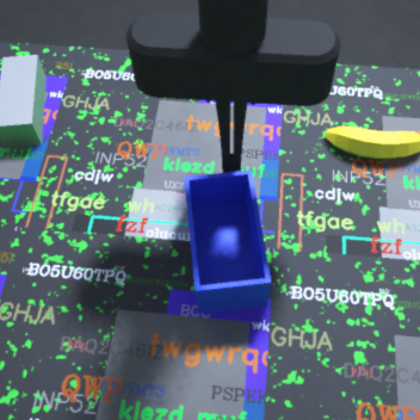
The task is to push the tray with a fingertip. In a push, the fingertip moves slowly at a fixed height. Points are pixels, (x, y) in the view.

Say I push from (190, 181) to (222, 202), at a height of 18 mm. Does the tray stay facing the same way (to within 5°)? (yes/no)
no

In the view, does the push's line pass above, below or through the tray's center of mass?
Above it

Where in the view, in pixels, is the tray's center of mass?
(225, 243)

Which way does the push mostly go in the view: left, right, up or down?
right
